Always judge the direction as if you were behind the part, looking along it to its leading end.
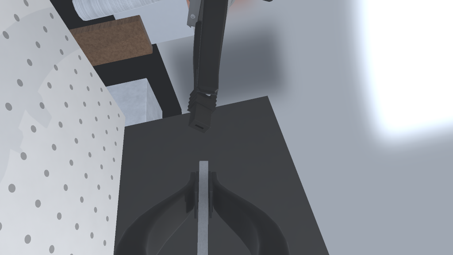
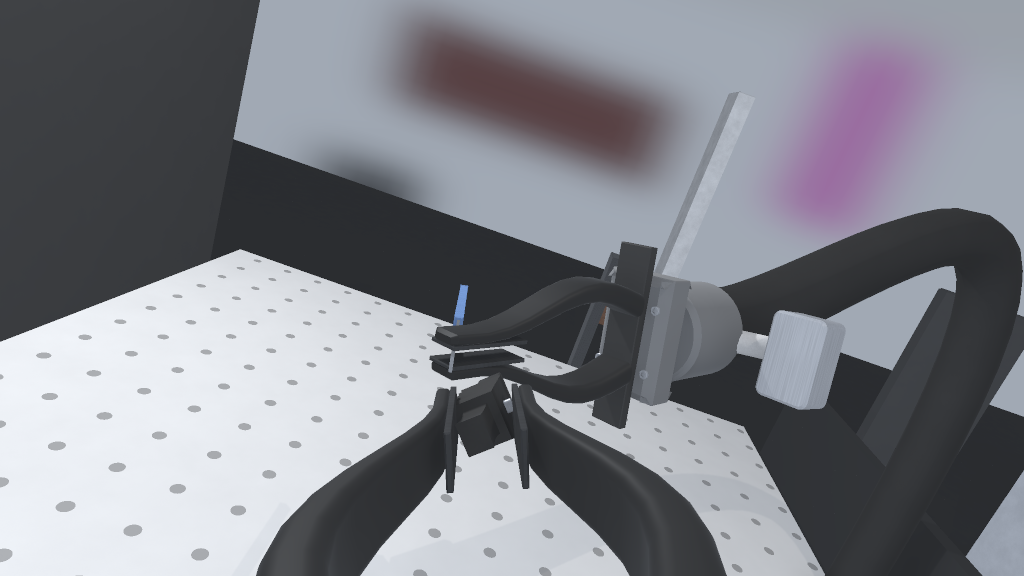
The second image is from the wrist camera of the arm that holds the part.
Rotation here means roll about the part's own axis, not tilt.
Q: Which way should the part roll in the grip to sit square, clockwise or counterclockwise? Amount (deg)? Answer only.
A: 21° clockwise
